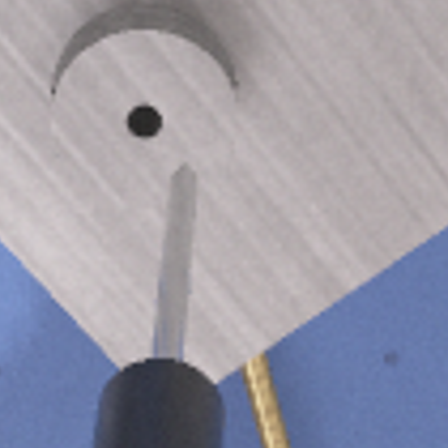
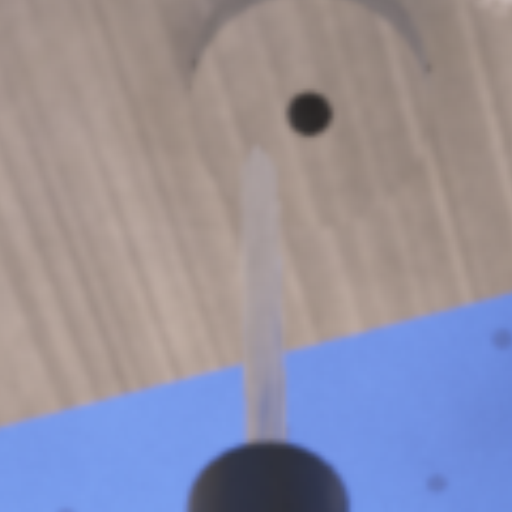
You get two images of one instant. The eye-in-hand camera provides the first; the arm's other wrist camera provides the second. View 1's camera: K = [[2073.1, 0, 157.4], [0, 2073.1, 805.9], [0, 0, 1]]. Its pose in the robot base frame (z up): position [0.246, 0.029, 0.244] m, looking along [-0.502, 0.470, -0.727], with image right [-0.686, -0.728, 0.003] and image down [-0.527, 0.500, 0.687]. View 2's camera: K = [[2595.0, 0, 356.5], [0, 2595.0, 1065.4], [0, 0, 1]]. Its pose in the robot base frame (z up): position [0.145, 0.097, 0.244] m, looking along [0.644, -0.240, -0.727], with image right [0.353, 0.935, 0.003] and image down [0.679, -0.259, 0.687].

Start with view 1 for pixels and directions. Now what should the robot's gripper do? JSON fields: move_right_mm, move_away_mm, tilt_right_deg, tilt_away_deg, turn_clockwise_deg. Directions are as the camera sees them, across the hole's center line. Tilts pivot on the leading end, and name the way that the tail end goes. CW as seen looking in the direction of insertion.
{"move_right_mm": -2.8, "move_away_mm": 0.0, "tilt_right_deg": 3, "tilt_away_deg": 2, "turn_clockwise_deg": 0}
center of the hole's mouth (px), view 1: [144, 121]
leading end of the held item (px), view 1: [185, 163]
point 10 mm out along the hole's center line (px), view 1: [144, 189]
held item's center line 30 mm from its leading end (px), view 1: [163, 390]
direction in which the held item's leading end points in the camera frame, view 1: [0.05, -0.66, 0.75]
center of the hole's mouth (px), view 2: [309, 114]
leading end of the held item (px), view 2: [258, 146]
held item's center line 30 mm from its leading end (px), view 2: [267, 475]
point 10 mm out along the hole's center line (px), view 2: [307, 196]
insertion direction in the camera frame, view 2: [0.00, -0.69, 0.73]
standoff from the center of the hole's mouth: 6.4 mm
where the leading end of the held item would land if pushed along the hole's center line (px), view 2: [260, 95]
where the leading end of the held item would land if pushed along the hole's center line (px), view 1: [184, 121]
